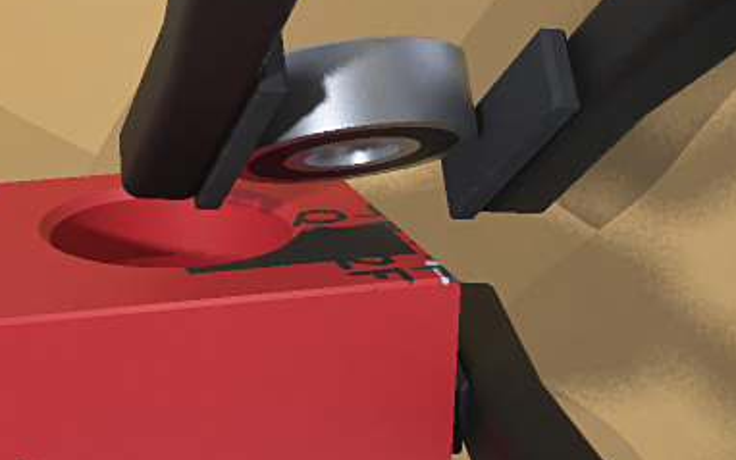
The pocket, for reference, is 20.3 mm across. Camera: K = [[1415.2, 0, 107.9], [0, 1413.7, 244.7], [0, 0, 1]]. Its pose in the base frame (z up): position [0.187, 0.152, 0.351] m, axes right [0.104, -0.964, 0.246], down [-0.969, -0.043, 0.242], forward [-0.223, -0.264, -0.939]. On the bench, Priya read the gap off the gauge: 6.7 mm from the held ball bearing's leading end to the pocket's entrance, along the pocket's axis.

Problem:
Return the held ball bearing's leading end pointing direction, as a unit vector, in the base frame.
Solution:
[-0.90, -0.10, 0.42]
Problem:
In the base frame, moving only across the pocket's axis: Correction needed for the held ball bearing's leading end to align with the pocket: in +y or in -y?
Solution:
+y
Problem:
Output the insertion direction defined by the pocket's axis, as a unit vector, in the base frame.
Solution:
[-0.98, -0.16, -0.07]
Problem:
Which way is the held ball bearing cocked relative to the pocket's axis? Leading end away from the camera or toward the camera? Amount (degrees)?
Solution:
28° toward
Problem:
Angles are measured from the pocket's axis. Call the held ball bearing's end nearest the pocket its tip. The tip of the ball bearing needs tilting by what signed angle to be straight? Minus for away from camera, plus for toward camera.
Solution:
-28°
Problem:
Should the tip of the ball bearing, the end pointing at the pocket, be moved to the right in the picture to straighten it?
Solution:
No
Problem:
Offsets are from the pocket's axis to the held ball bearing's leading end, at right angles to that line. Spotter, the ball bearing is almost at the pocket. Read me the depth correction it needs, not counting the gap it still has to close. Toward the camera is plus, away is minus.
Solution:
-3.2 mm
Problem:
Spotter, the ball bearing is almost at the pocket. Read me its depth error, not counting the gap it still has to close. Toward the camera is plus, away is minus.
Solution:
+3.2 mm
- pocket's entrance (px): [170, 222]
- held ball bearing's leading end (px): [351, 154]
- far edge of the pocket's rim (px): [176, 186]
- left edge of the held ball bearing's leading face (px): [228, 170]
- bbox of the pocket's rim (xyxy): [49, 186, 291, 263]
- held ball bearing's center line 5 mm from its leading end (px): [343, 93]
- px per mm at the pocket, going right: 11.9
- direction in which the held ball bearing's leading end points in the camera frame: [0.10, 0.98, -0.16]
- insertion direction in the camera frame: [0.03, 0.94, 0.33]
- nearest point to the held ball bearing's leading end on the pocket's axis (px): [168, 145]
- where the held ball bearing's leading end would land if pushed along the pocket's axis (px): [349, 234]
